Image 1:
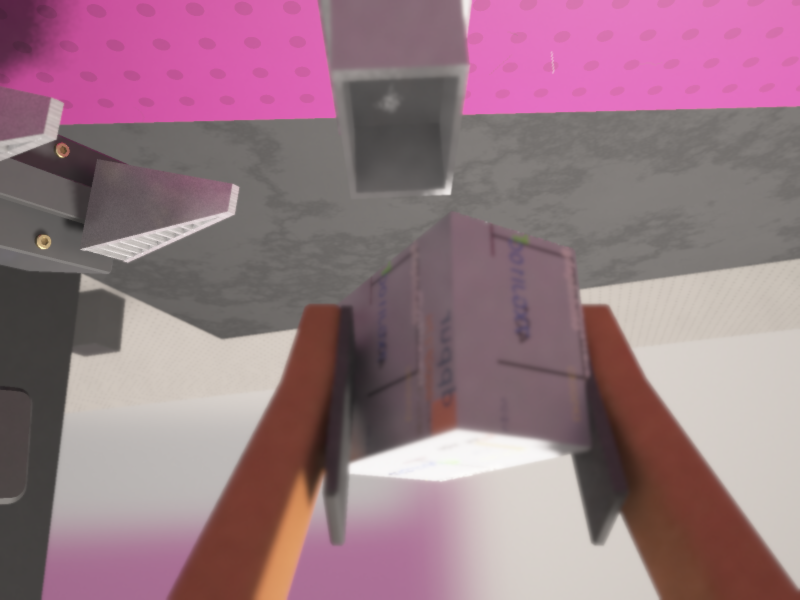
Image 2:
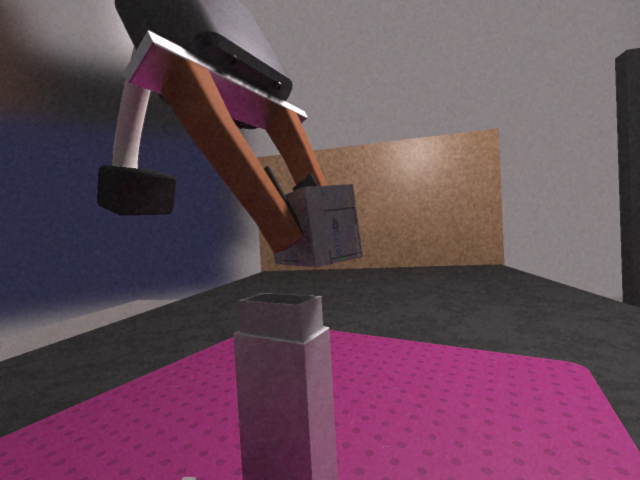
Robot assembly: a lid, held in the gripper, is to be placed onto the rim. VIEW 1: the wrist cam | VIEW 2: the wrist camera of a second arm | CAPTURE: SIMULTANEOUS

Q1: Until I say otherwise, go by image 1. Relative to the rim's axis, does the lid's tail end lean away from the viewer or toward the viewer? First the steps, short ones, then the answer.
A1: Leading end at [443, 279]
30 mm back along its center line: [446, 446]
If it were straight, that would be at [456, 448]
The difference has a component of 1.4 px toward the viewer
At about 0.68 px/mm, that's 1.4 / 0.68 = 2.1 mm
Its tail end leans asin(2.1 / 30) = 4° that way, so its leading end points away from the viewer
Answer: toward

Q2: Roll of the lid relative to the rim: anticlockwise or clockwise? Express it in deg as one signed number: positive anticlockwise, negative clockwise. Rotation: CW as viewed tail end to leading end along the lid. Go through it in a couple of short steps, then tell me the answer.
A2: Across its leading end, its midline runs from [384, 264] to [496, 293]
Matched to the rim, that would run from [376, 279] to [510, 279]
So it's rolled about 29° clockwise
Answer: -29

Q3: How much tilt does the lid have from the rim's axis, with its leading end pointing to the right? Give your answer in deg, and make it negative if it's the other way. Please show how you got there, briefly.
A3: Leading end at [443, 279]
30 mm back along its center line: [446, 446]
If it were straight, that would be at [456, 448]
The difference has a component of 10.0 px to the left
At about 6.11 px/mm, that's 10.0 / 6.11 = 1.6 mm
Its tail end leans asin(1.6 / 30) = 3° that way, so its leading end points to the right
Answer: 3

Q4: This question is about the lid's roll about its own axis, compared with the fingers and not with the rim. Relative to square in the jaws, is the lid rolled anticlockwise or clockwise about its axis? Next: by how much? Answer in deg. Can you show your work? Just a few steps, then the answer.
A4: Across its leading end, its midline runs from [384, 264] to [496, 293]
Square in the fingers, that would run from [376, 279] to [510, 279]
So it's rolled about 29° clockwise
Answer: clockwise, 29 degrees

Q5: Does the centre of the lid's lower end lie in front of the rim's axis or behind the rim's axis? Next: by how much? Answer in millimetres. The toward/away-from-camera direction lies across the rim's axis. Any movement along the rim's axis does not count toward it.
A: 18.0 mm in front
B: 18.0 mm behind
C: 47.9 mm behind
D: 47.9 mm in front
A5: B

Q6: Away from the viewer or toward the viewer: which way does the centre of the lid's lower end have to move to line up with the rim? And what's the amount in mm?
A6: toward, 18.0 mm

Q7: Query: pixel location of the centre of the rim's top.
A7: [400, 142]

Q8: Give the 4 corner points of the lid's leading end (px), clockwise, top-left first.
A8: [335, 304], [450, 209], [574, 248], [438, 326]

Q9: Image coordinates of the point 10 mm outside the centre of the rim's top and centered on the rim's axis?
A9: [404, 196]

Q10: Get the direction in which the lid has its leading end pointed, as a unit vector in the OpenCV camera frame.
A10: [0.01, -0.92, 0.39]

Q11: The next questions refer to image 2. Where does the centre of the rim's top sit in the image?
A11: [279, 298]

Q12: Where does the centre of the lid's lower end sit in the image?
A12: [315, 260]

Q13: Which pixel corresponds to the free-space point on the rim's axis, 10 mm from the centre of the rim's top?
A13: [278, 278]

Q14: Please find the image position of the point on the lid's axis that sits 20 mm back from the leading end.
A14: [309, 219]

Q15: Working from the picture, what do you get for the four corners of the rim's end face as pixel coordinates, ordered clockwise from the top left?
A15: [237, 300], [262, 292], [321, 296], [300, 305]

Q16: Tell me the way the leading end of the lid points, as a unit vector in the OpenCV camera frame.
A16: [0.14, 0.99, 0.04]

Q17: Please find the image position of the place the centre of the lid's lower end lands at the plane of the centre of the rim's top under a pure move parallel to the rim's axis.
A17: [317, 297]

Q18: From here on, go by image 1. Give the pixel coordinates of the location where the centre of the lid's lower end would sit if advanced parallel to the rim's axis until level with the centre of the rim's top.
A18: [436, 193]

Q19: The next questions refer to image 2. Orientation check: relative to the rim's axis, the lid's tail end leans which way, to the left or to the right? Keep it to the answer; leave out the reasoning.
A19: left

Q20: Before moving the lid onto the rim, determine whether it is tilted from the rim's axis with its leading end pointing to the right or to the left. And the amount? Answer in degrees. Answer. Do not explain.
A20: right, 5 degrees
